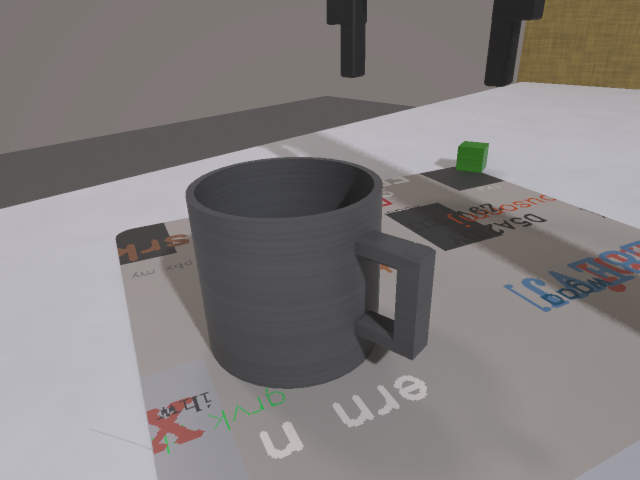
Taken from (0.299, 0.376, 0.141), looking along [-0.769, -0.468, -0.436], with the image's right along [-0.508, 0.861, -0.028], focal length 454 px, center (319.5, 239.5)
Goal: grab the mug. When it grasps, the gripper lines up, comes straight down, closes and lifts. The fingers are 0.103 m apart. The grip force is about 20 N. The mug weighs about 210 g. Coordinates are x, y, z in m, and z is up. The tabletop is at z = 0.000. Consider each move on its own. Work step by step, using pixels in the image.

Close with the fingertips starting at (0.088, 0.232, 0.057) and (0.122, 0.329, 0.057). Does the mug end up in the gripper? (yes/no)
Open fingertips: (295, 179) and (441, 234)
Their height above the table: 0.057 m
Way in: clear.
The fingers overlap it by 0.021 m from their tips.
They meet a corner or a slope.
That's too steep for friction to hold.
Answer: no

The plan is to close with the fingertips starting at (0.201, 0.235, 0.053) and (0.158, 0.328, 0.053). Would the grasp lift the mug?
Open fingertips: (147, 271) and (410, 278)
Their height above the table: 0.053 m
Way in: a finger hits the mug at (416, 243).
Answer: No

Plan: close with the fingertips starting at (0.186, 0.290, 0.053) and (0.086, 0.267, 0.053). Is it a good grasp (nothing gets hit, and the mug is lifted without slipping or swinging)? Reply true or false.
Open fingertips: (282, 289) and (350, 194)
Their height above the table: 0.053 m
Way in: clear.
The fingers overlap it by 0.025 m from their tips.
Width at the pads: 0.081 m
Once gripped, the pads press on it about 15° from head-on.
Weight: about 210 g
Center of mass: (299, 277), 0.010 m horizontally from the middle of where it's gripped
The pads can hold that.
Answer: true

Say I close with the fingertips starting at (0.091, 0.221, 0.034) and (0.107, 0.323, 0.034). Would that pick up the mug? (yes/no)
Open fingertips: (280, 214) and (435, 262)
Their height above the table: 0.034 m
Way in: clear.
The fingers overlap it by 0.044 m from their tips.
They meet a corner or a slope.
That's too steep for friction to hold.
Answer: no

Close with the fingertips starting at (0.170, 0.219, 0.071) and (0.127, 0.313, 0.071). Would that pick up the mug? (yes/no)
Open fingertips: (170, 196) and (403, 198)
Their height above the table: 0.071 m
Way in: clear.
The fingers overlap it by 0.006 m from their tips.
Width at the pads: 0.083 m
Once gripped, the pads press on it head-on.
Weight: about 210 g
Center of mass: (299, 277), 0.003 m horizontally from the middle of where it's gripped
The pads can hold that.
Answer: yes

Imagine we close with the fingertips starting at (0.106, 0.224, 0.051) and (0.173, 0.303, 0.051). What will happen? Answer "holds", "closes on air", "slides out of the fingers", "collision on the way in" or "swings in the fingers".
Open fingertips: (267, 197) and (331, 285)
Their height above the table: 0.051 m
Way in: clear.
The fingers overlap it by 0.027 m from their tips.
Width at the pads: 0.082 m
Once gripped, the pads press on it head-on.
Weight: about 210 g
Center of mass: (299, 277), 0.002 m horizontally from the middle of where it's gripped
The pads can hold that.
Answer: holds
